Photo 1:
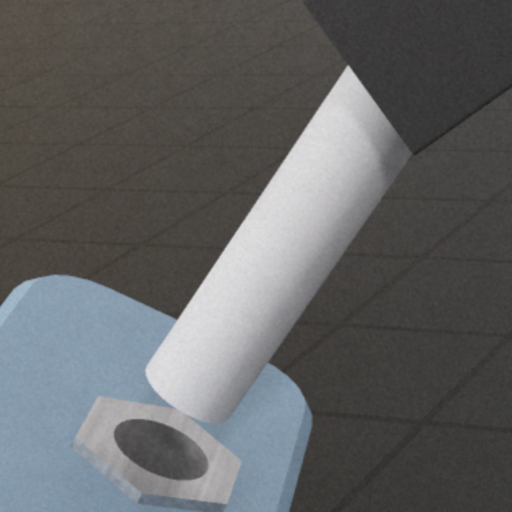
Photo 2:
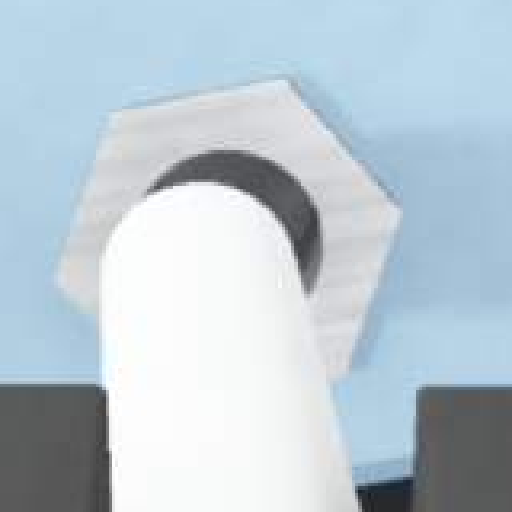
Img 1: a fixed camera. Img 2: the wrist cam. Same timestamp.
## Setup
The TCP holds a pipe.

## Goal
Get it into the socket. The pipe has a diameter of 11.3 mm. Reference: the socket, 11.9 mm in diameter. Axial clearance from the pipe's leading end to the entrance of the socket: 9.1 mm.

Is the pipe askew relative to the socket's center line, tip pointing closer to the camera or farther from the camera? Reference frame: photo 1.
Closer
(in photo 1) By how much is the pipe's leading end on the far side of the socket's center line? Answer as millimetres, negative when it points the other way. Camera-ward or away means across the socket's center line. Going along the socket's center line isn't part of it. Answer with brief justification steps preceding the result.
Tip at (188, 391), socket at (161, 449)
Gap along the axis ≈ 9.1 mm
Pushed straight in, it lands at (157, 454)
Its miss has a component of 6.2 px closer to the camera
Scale that way ≈ 4.22 px/mm
Offset = 6.2 / 4.22 = 1.5 mm
Answer: -1.5
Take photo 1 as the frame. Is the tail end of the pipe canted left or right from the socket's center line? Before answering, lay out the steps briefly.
Tip at (188, 391)
30 mm back along its center line: (328, 186)
If it were straight, that would be at (297, 173)
The difference has a component of 33.6 px right
At about 9.08 px/mm, that's 33.6 / 9.08 = 3.7 mm
Its tail end leans asin(3.7 / 30) = 7° that way, so its tip points left
Answer: Right
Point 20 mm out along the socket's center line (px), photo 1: (230, 311)
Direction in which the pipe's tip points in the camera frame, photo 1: [-0.57, 0.78, 0.25]
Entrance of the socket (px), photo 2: (226, 245)
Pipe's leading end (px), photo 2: (199, 276)
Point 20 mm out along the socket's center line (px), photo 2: (222, 315)
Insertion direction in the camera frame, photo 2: [0.02, -0.11, 0.99]
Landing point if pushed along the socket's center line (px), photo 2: (203, 247)
